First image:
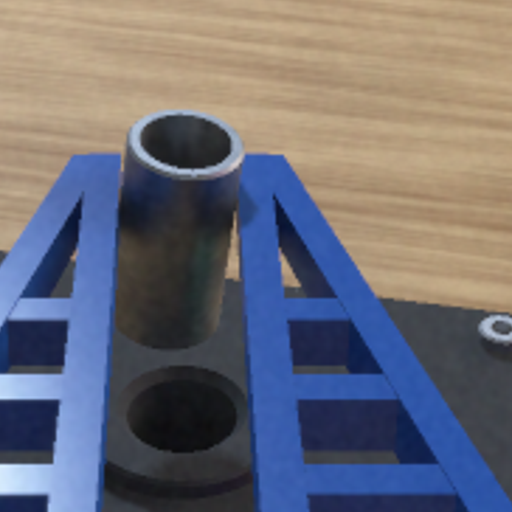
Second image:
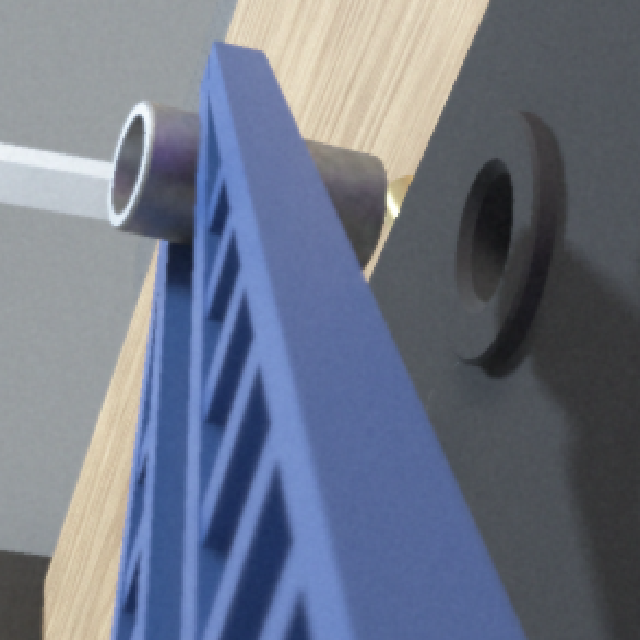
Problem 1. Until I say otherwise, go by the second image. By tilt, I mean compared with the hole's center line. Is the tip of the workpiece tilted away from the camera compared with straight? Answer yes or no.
yes
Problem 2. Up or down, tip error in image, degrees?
Down 3°
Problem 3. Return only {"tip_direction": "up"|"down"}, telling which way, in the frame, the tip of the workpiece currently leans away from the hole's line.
{"tip_direction": "down"}
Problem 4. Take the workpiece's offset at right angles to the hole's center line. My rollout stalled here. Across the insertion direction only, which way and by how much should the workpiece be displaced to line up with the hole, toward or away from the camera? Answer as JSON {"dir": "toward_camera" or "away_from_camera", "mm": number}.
{"dir": "toward_camera", "mm": 3.0}
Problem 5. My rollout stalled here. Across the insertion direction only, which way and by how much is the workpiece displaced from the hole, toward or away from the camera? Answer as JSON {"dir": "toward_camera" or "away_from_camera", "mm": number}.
{"dir": "away_from_camera", "mm": 3.0}
